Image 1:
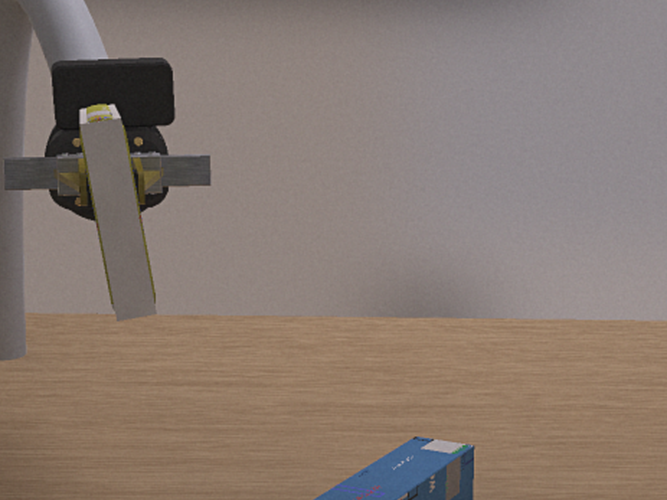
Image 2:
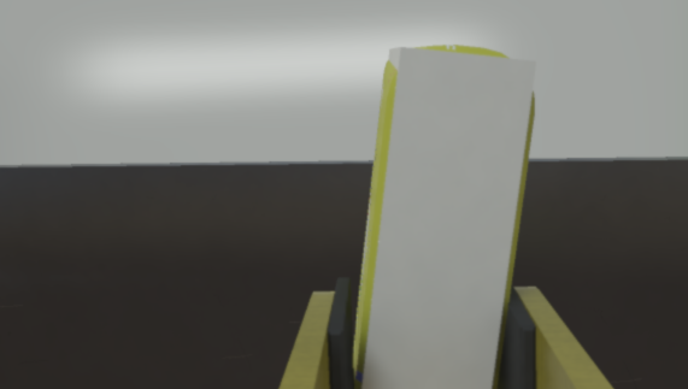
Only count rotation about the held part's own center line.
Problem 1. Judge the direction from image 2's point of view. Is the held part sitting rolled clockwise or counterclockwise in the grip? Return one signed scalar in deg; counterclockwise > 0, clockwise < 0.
-8
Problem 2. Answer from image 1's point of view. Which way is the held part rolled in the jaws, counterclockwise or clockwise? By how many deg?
8 deg counterclockwise
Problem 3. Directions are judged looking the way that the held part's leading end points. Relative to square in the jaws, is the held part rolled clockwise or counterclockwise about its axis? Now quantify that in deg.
8 deg clockwise
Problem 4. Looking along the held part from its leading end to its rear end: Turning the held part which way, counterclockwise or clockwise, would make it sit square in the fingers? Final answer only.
Clockwise
